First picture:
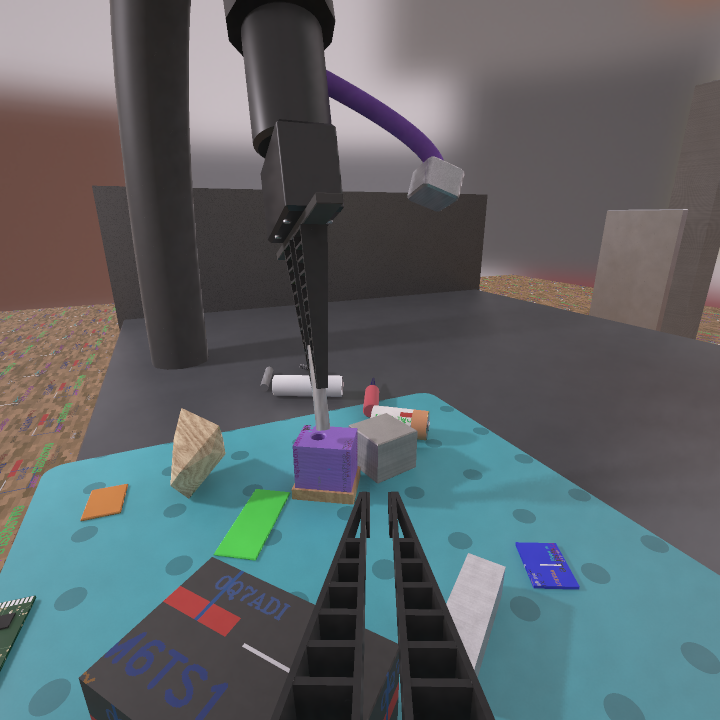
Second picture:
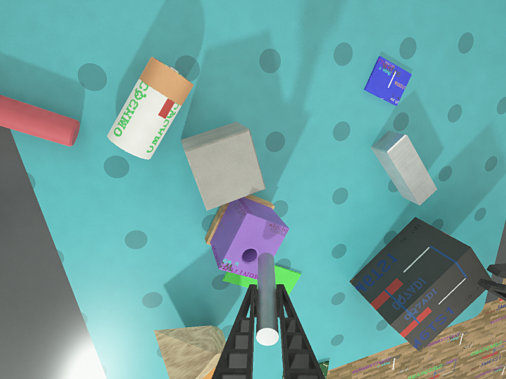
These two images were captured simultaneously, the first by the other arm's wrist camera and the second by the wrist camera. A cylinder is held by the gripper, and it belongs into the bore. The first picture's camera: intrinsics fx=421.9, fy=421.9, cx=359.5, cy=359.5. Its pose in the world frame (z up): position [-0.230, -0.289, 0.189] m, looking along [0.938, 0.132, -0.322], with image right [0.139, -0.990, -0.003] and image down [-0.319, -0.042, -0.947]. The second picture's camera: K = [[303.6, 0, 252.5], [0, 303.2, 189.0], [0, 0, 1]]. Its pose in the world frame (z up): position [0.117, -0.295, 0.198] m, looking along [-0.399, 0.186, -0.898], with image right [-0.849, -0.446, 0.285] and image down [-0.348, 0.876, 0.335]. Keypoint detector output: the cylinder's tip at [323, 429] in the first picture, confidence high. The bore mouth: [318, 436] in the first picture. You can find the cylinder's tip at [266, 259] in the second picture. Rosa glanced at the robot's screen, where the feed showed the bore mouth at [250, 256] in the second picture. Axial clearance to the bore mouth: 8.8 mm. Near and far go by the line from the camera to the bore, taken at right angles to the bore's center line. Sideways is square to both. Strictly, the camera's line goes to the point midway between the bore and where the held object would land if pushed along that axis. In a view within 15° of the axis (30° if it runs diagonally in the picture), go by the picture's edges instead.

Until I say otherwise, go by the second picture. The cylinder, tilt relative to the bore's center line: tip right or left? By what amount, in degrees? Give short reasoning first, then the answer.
Tip at [266, 259]
50 mm back along its center line: [267, 322]
If it were straight, that would be at [301, 319]
The difference has a component of 31.6 px left
At about 2.23 px/mm, that's 31.6 / 2.23 = 14.2 mm
Its back end leans asin(14.2 / 50) = 16° that way, so its tip points right
Answer: Right, 16°
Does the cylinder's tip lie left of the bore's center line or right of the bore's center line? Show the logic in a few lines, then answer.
Tip at [266, 259], bore at [250, 256]
Gap along the axis ≈ 8.8 mm
Pushed straight in, it lands at [261, 251]
Its miss has a component of 12.1 px right
Scale that way ≈ 1.6 px/mm
Offset = 12.1 / 1.6 = 7.6 mm
Answer: Right
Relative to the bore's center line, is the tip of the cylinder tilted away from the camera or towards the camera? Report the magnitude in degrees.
Away, 8°
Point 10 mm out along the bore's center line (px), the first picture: [317, 423]
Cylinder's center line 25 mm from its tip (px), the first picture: [319, 393]
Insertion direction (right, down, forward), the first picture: [0.00, 0.95, 0.32]
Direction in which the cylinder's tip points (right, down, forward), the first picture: [0.10, 0.99, 0.02]
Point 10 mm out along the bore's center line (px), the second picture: [254, 265]
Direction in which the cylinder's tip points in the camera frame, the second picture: [0.03, -0.34, 0.94]
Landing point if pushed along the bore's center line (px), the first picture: [323, 440]
